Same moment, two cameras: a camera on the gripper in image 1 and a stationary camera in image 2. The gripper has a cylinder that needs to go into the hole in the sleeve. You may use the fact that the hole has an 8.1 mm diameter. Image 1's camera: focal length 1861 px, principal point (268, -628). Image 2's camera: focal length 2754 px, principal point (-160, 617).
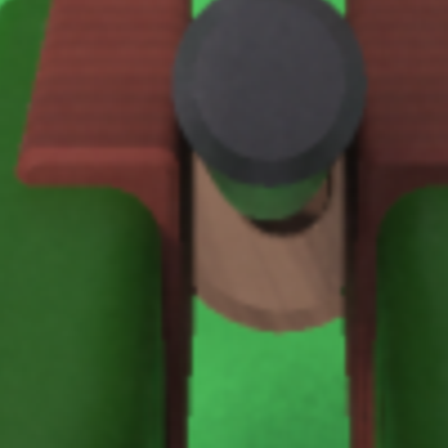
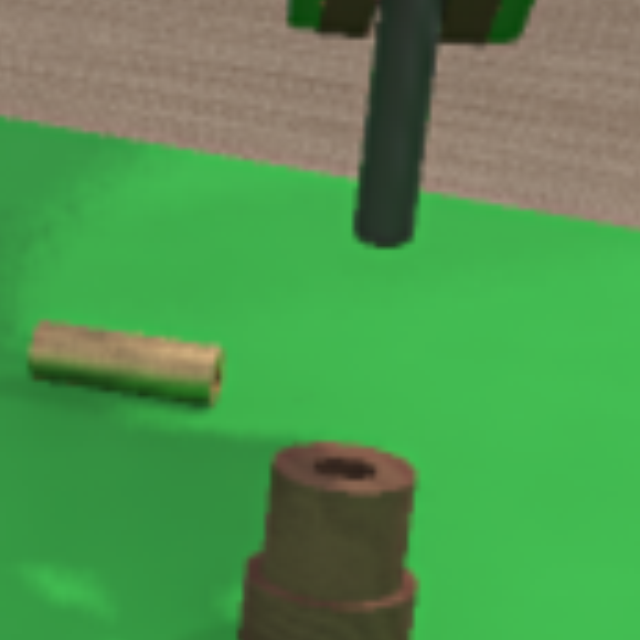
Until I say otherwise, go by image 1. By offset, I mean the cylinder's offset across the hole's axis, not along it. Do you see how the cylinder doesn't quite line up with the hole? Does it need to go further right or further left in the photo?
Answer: It needs to go further right.

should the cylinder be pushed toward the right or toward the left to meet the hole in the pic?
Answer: toward the right
